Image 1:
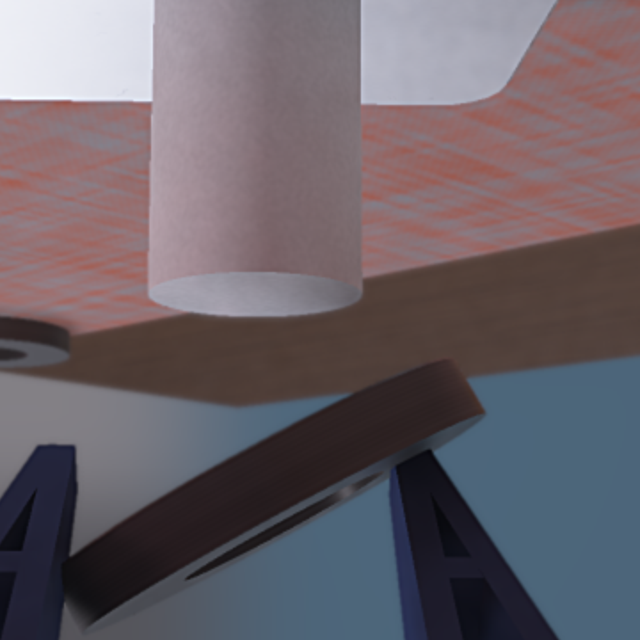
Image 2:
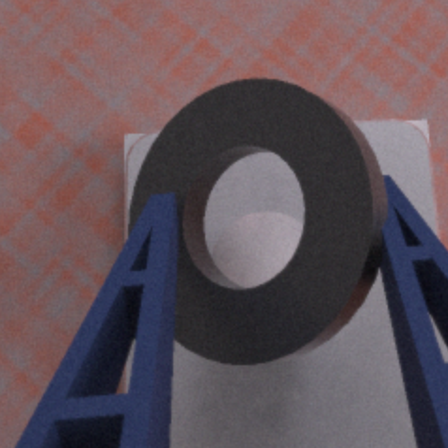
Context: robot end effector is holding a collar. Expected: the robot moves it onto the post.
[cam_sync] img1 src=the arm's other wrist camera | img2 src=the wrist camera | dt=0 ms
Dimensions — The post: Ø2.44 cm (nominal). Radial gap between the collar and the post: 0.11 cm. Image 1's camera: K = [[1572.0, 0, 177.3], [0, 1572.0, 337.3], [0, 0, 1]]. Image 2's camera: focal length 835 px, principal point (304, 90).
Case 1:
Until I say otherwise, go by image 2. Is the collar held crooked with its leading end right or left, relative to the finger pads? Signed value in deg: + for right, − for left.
29
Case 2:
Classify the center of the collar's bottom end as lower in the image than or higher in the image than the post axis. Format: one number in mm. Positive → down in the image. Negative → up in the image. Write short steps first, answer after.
Leading end at (261, 219), post at (266, 268)
Gap along the axis ≈ 19.2 mm
Pushed straight on, it lands at (263, 233)
Its miss has a component of 34.7 px up in the image
Scale that way ≈ 4.7 px/mm
Offset = 34.7 / 4.7 = 7.4 mm
Answer: -7.4
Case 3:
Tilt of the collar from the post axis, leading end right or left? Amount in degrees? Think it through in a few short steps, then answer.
Leading end at (261, 219)
10 mm back along its center line: (234, 214)
If it were straight, that would be at (260, 210)
The difference has a component of 26.3 px left
At about 5.46 px/mm, that's 26.3 / 5.46 = 4.8 mm
Its tail end leans asin(4.8 / 10) = 29° that way, so its leading end points right
Answer: right, 29°
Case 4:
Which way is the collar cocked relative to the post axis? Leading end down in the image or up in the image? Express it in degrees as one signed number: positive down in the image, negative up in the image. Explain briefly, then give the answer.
Leading end at (261, 219)
10 mm back along its center line: (234, 214)
If it were straight, that would be at (260, 210)
The difference has a component of 2.8 px down in the image
At about 5.43 px/mm, that's 2.8 / 5.43 = 0.5 mm
Its tail end leans asin(0.5 / 10) = 3° that way, so its leading end points up in the image
Answer: -3
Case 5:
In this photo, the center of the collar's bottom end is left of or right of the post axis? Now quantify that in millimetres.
left, 0.8 mm
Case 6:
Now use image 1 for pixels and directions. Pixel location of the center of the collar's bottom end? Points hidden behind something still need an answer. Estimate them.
(253, 470)
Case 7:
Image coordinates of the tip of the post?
(254, 295)
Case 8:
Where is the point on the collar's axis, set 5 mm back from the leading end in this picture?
(274, 508)
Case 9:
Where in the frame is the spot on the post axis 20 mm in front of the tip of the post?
(253, 470)
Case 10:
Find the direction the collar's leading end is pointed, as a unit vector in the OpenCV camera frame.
[-0.47, -0.86, 0.18]
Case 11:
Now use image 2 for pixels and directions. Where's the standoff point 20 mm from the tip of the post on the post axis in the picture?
(264, 257)
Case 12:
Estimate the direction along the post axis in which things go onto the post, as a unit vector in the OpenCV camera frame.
[-0.03, 0.31, 0.95]
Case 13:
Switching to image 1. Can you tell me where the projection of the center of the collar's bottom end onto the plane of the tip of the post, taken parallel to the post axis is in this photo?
(255, 308)
